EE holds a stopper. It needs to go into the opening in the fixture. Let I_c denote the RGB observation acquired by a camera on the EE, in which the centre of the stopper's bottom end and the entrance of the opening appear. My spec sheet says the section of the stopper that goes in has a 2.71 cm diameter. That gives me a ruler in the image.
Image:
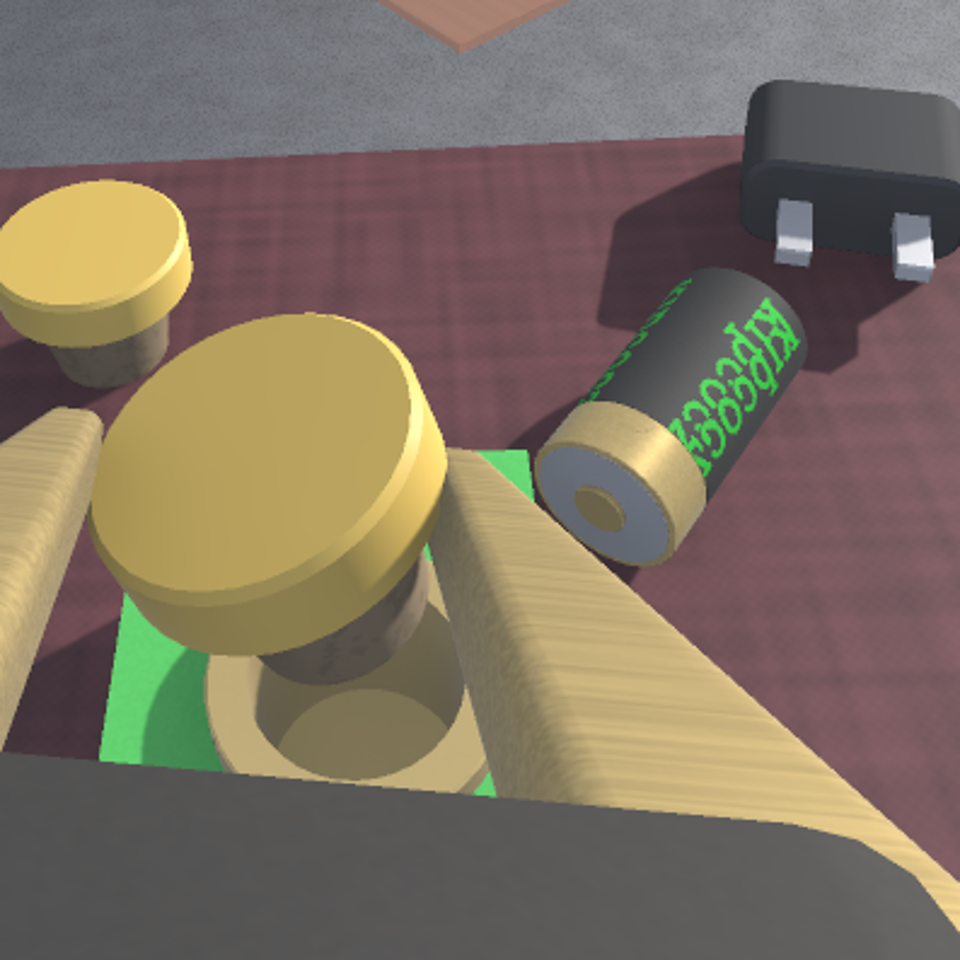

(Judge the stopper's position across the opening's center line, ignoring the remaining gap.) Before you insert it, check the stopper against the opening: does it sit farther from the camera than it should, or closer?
Closer

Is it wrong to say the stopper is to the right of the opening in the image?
Yes

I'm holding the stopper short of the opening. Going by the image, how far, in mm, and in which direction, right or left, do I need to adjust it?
1.2 mm, right

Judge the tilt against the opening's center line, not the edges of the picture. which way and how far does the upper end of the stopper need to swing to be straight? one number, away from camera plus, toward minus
-2°

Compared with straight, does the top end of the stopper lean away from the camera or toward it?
away

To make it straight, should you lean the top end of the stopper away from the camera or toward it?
toward

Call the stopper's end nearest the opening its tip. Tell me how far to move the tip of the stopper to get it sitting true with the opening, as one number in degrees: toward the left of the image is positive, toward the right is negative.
15°

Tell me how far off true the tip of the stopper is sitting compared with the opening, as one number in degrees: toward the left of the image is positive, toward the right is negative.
-15°
